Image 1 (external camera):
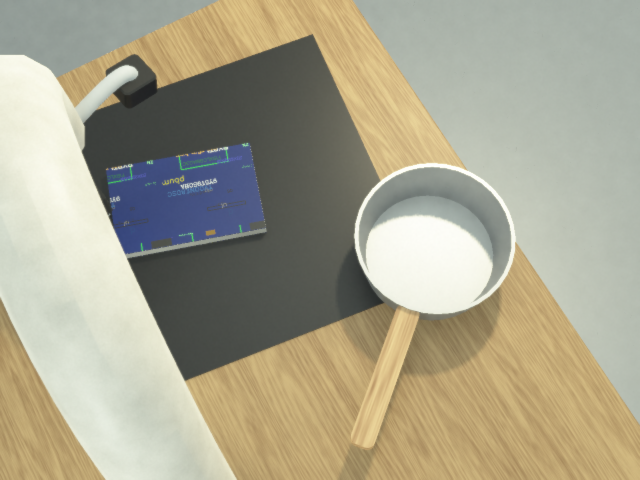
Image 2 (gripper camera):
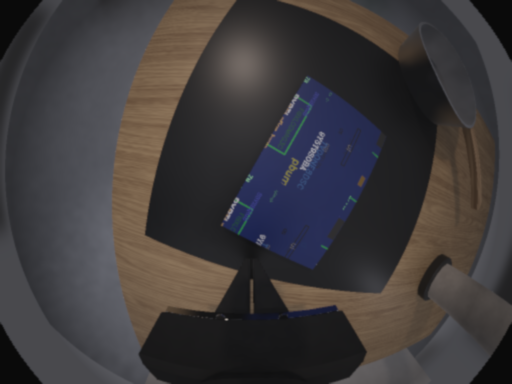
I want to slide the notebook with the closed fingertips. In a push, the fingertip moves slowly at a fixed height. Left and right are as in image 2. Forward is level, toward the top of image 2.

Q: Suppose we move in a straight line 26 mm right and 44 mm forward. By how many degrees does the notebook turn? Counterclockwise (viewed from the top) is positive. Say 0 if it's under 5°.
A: 0
